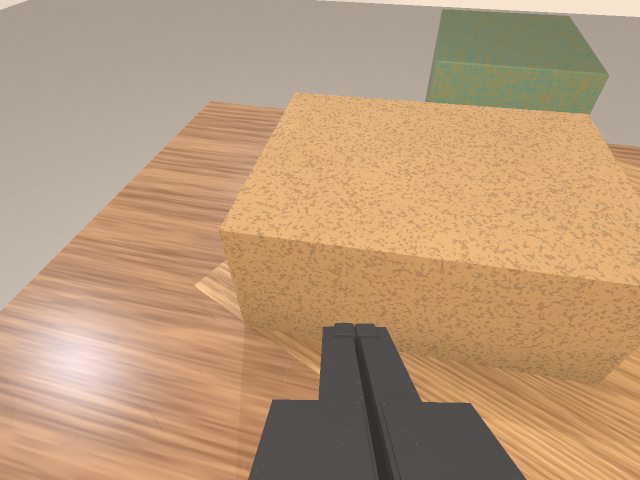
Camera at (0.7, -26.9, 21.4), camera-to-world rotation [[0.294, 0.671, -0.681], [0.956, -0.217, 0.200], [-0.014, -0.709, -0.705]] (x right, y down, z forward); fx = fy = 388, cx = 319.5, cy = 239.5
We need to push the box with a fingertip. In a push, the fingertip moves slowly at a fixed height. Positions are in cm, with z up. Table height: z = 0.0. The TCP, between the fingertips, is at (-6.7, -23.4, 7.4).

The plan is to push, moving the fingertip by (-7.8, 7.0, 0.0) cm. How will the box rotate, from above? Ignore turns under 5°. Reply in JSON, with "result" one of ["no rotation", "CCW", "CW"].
{"result": "no rotation"}
